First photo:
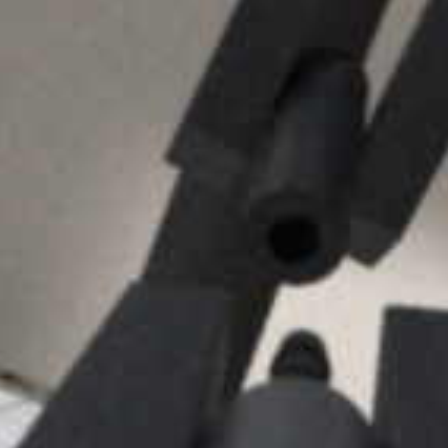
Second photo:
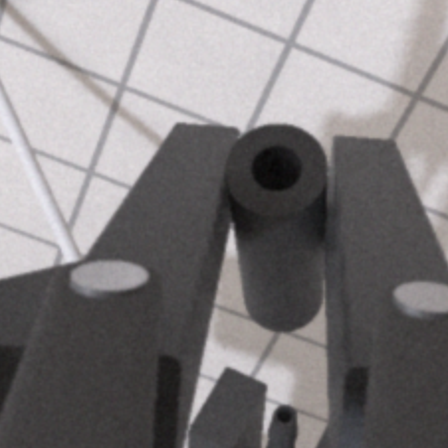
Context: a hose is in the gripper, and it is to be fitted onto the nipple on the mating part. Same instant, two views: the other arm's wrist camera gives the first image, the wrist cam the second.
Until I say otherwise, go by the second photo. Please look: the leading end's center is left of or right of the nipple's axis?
left
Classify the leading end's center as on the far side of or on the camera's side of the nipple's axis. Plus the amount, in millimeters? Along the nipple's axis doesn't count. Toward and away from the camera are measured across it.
0 mm
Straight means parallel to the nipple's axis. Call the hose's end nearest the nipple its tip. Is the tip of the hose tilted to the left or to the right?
The tip is tilted to the right.
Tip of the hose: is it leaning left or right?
Right.
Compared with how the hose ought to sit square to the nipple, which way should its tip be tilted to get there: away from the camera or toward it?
Toward it
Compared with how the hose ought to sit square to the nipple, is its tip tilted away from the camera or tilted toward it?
Away from the camera
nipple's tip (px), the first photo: (302, 352)
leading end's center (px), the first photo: (293, 240)
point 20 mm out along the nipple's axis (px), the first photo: (309, 279)
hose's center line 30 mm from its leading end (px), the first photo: (321, 105)
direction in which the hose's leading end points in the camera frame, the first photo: [-0.01, 0.41, -0.91]
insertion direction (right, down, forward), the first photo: [0.05, 0.18, -0.98]
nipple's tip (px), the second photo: (284, 415)
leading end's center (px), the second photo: (284, 294)
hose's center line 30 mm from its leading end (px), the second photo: (278, 188)
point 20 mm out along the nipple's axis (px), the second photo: (294, 338)
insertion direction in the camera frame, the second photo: [-0.14, 0.71, 0.69]
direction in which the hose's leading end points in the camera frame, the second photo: [-0.08, 0.53, 0.84]
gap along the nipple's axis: 30 mm
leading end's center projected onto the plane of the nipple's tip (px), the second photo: (271, 415)
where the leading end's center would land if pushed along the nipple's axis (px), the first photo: (278, 339)
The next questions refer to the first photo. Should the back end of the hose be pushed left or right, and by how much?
Left, 2°
